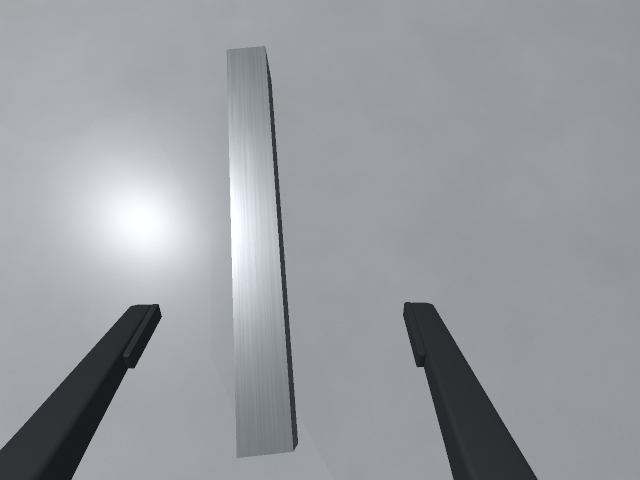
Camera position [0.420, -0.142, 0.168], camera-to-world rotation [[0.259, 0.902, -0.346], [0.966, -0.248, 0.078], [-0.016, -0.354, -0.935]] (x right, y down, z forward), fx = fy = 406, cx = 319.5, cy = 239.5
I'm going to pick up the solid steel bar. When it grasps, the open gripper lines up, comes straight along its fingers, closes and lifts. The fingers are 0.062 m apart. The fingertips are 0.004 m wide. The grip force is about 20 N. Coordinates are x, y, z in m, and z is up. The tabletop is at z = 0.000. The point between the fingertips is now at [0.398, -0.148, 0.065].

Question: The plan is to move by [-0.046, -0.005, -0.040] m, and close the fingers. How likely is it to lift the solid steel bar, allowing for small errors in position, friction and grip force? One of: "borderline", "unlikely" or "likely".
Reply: unlikely

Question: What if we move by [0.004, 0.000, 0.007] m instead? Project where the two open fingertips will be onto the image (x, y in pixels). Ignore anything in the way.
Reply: [152, 322] and [414, 320]

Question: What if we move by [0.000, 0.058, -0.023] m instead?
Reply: [369, 275] and [565, 274]
